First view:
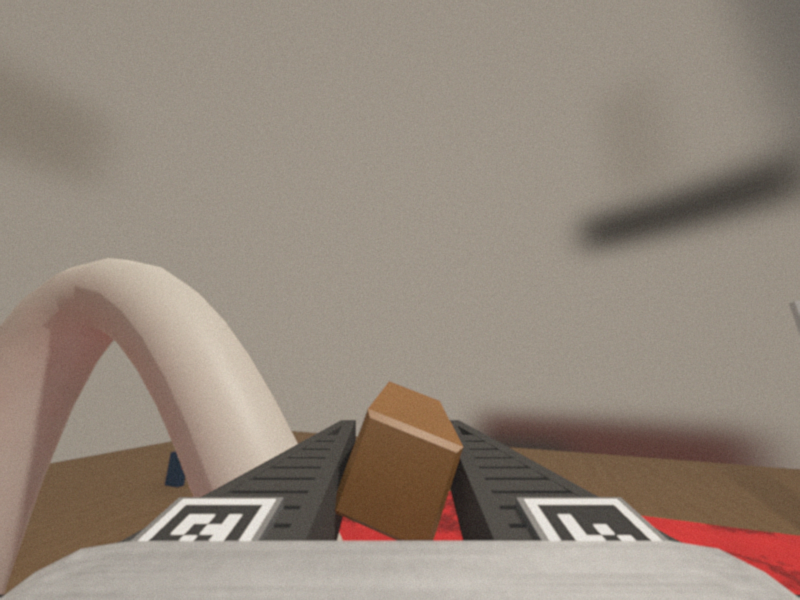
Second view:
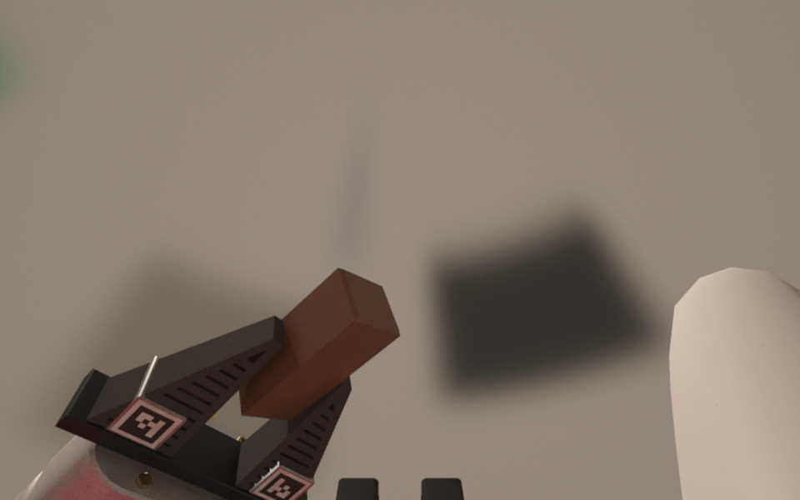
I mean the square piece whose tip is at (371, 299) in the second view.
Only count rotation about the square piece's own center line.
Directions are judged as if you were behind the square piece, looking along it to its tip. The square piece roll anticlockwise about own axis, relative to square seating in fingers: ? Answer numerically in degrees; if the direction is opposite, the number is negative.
-20
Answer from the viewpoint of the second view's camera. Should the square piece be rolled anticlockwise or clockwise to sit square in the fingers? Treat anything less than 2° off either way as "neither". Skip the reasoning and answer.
Clockwise
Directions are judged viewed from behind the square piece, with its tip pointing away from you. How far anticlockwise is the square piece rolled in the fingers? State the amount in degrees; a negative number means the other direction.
-20
